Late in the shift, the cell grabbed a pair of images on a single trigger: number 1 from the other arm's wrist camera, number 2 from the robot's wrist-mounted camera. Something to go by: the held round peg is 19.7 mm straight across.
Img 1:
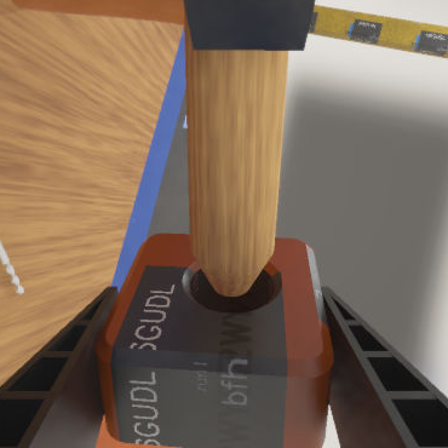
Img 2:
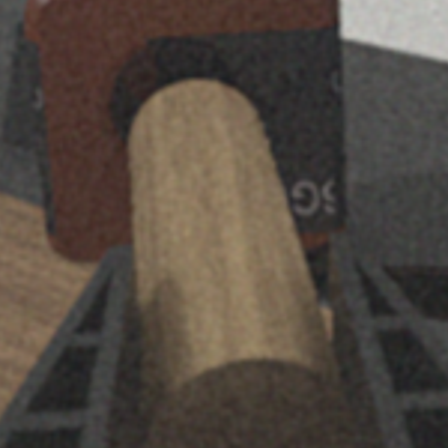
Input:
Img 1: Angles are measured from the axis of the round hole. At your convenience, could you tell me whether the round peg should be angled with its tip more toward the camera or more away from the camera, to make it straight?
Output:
Toward
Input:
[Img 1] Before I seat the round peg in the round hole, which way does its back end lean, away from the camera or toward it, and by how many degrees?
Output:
Toward the camera, by 5 degrees.
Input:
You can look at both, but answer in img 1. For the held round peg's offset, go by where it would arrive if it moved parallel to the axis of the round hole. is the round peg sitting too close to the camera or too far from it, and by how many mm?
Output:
too close to the camera, 2.3 mm
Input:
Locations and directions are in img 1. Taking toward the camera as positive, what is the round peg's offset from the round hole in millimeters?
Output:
2.3 mm
